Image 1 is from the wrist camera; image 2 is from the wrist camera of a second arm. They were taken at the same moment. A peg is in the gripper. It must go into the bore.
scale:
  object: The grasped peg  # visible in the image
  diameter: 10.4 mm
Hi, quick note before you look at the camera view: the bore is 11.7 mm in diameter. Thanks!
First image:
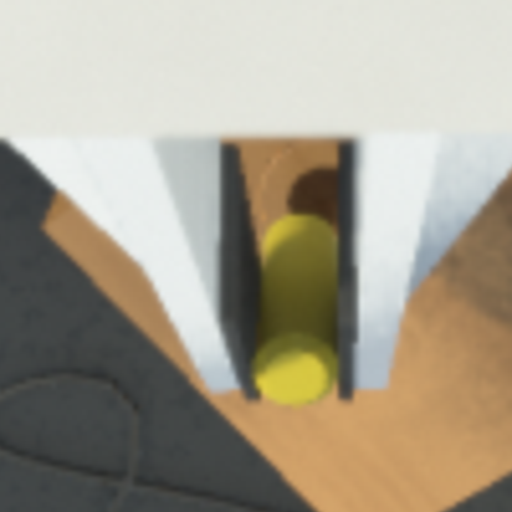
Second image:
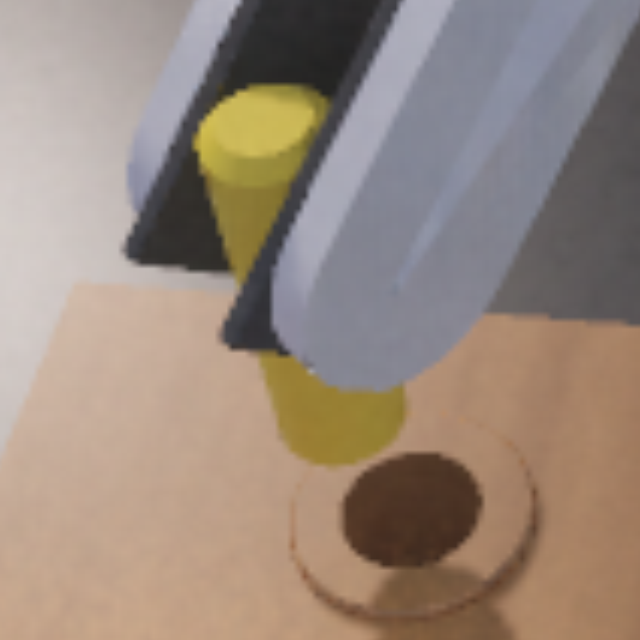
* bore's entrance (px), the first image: [327, 202]
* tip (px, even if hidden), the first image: [301, 241]
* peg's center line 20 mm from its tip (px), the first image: [298, 313]
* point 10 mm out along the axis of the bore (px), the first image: [327, 233]
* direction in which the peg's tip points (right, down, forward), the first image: [0.00, -0.50, 0.87]
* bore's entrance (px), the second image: [411, 509]
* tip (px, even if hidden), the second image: [346, 426]
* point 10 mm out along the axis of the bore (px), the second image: [390, 431]
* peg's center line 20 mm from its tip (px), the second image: [300, 258]
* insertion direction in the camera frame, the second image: [0.14, 0.75, 0.65]
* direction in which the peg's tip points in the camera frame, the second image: [0.14, 0.75, 0.65]
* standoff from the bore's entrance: 9.1 mm
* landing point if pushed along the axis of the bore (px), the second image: [365, 497]
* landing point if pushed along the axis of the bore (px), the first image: [302, 213]

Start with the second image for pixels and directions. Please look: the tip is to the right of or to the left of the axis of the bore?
left

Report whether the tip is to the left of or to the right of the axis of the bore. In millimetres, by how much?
3.3 mm left

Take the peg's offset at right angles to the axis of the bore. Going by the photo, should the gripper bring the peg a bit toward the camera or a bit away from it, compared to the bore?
A bit toward the camera, 2.5 mm.
